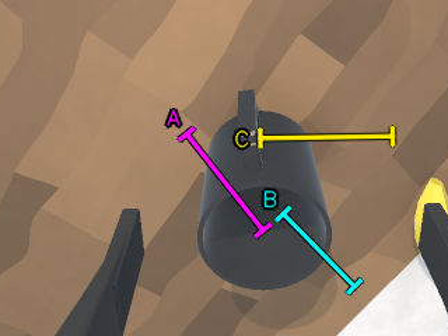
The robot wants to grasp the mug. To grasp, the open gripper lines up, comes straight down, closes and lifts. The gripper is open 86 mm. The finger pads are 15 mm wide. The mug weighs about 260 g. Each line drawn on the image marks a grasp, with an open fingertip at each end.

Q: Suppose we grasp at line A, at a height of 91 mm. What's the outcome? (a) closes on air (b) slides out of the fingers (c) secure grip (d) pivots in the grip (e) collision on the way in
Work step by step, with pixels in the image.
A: Open fingertips: [186, 133] and [262, 230]
Way in: clear.
The fingers overlap it by 8 mm from their tips.
Width at the pads: 4 mm
Once gripped, the pads press on it head-on.
Weight: about 260 g
Center of mass: [260, 180], 36 mm horizontally from the middle of where it's gripped
The pads can hold that.
Answer: c
